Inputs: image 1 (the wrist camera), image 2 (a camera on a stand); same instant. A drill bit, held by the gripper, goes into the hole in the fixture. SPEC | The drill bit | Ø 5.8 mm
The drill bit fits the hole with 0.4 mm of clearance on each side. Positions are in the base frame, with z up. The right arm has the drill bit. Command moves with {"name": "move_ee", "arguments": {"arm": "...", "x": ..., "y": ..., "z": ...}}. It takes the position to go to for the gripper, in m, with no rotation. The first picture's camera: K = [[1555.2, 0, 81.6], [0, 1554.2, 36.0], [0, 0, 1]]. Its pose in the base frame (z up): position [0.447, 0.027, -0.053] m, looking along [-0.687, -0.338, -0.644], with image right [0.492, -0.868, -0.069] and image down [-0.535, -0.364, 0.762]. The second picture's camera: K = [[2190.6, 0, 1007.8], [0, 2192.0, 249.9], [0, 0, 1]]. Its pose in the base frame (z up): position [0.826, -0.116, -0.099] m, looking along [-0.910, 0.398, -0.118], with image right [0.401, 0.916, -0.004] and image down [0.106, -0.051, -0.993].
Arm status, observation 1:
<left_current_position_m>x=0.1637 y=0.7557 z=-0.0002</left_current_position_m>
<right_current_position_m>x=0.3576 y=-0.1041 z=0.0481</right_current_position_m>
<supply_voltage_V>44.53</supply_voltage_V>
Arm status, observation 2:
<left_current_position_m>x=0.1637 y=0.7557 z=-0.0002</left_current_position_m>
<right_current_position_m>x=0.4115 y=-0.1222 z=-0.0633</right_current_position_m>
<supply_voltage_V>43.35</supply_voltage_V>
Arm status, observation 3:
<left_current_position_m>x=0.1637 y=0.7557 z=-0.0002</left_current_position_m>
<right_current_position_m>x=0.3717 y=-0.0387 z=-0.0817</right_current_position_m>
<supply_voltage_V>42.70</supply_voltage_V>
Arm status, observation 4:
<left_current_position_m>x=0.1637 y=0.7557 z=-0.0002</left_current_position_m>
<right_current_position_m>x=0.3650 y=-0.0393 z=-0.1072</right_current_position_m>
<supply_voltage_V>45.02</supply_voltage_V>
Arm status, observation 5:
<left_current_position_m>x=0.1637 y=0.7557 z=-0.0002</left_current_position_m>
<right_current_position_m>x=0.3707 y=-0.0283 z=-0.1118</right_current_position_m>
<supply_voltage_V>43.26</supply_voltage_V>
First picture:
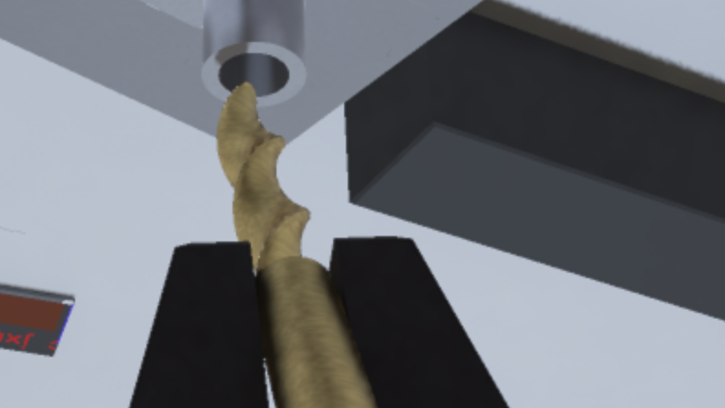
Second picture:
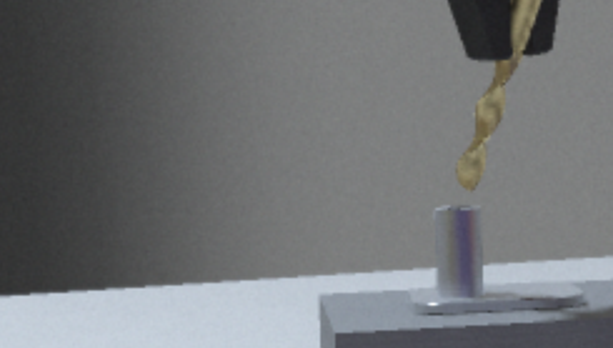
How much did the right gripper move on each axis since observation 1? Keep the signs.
x=0.0131 y=0.0758 z=-0.1599
